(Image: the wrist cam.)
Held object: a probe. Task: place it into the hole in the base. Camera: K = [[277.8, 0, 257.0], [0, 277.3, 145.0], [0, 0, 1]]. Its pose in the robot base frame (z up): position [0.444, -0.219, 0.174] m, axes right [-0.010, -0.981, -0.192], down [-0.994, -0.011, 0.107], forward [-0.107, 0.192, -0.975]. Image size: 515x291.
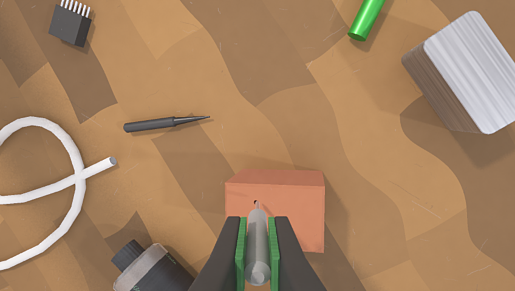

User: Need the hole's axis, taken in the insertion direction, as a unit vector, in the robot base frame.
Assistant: [0.00, 0.00, -1.00]
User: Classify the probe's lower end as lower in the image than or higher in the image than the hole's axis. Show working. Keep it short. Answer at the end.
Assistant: Tip at (257, 200), hole at (255, 202)
Gap along the axis ≈ 3.8 mm
Pushed straight in, it lands at (258, 198)
Its miss has a component of 4.1 px toward the top of the picture
Scale that way ≈ 1.92 px/mm
Offset = 4.1 / 1.92 = 2.1 mm
Final answer: higher
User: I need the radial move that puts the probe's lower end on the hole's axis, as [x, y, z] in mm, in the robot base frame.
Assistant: [-2.1, 1.6, 0.0]
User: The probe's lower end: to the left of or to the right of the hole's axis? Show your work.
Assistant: Tip at (257, 200), hole at (255, 202)
Gap along the axis ≈ 3.8 mm
Pushed straight in, it lands at (258, 198)
Its miss has a component of 3.0 px to the right
Scale that way ≈ 1.94 px/mm
Offset = 3.0 / 1.94 = 1.5 mm
Final answer: right
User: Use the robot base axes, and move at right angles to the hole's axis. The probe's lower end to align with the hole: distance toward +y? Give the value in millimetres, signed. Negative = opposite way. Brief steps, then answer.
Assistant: Move to the right ≈ -1.5 mm, along [-0.01, -1.00, 0.00]
Move toward the bottom of the picture ≈ 2.1 mm, along [-1.00, 0.01, 0.00]
y: -1.5 × -1.0 + 2.1 × 0.01 = 1.5 mm
Final answer: 1.5
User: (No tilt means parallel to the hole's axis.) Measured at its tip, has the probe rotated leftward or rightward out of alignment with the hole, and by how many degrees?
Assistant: Leftward, 11°
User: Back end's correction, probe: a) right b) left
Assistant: b
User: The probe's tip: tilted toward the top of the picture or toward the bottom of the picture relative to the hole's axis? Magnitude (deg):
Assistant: up, 2°
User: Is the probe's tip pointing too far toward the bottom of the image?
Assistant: No
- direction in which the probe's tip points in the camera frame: [0.00, -0.15, 0.99]
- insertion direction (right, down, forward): [0.19, -0.11, 0.98]
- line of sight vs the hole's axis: 21°
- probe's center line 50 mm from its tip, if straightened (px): (227, 248)
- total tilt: 11°
